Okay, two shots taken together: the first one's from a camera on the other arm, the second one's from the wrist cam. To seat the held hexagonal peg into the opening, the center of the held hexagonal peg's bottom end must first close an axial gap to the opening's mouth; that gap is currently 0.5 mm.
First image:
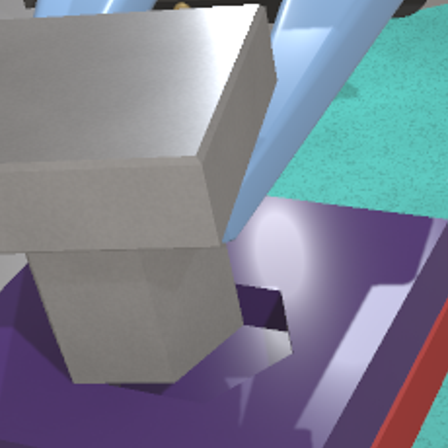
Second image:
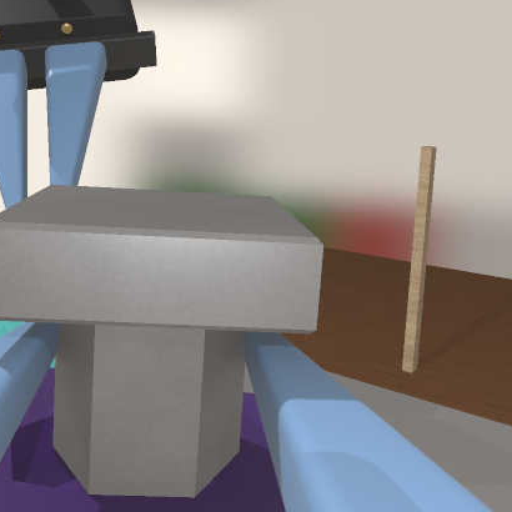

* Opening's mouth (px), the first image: (197, 336)
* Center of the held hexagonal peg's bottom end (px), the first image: (146, 326)
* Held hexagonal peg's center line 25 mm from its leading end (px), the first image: (116, 221)
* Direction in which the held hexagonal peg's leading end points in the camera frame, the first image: [0.11, 0.74, 0.66]
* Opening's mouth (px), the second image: (96, 444)
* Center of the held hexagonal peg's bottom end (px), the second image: (146, 448)
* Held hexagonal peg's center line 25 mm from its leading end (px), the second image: (152, 338)
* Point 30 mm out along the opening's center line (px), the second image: (99, 313)
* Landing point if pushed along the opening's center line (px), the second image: (146, 450)
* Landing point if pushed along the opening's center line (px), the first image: (146, 328)

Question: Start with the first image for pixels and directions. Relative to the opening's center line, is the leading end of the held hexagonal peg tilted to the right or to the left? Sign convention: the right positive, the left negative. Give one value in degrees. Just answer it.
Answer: 1

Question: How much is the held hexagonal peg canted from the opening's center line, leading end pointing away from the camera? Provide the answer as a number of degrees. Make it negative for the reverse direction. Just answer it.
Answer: -1

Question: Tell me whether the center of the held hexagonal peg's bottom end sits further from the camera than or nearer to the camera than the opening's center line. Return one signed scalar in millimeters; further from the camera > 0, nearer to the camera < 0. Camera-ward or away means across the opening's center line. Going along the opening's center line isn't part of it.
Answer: 6.6

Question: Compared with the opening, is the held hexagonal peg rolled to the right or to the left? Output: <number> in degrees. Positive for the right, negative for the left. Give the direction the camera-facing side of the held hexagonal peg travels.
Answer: 14

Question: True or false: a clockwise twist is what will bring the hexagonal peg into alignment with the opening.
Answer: True
